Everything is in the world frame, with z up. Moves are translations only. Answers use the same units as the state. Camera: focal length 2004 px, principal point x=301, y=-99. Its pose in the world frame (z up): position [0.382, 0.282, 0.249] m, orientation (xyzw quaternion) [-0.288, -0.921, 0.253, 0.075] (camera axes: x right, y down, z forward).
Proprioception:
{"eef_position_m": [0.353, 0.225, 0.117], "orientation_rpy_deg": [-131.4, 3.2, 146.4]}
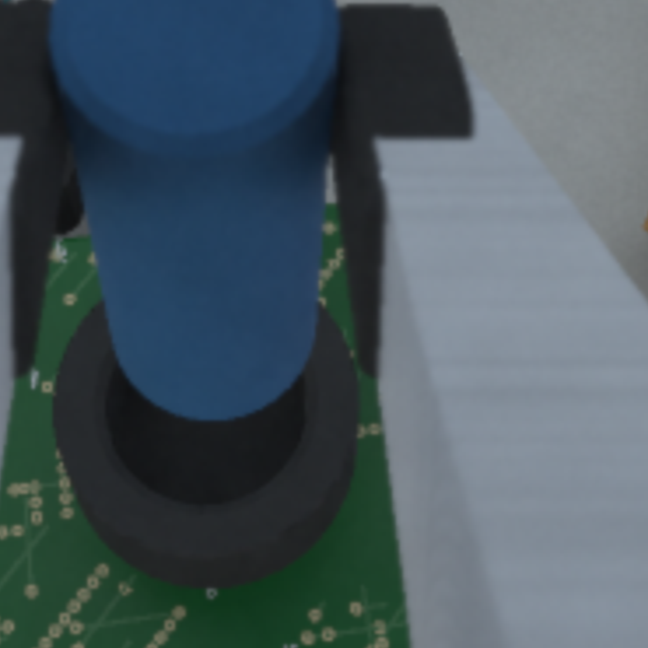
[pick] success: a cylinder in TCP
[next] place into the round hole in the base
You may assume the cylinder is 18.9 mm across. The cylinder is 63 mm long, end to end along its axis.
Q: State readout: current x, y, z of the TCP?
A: [0.353, 0.225, 0.117]
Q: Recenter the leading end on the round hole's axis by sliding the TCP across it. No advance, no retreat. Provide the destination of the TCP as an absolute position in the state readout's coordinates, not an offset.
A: [0.353, 0.220, 0.117]
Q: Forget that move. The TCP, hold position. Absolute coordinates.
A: [0.353, 0.225, 0.117]
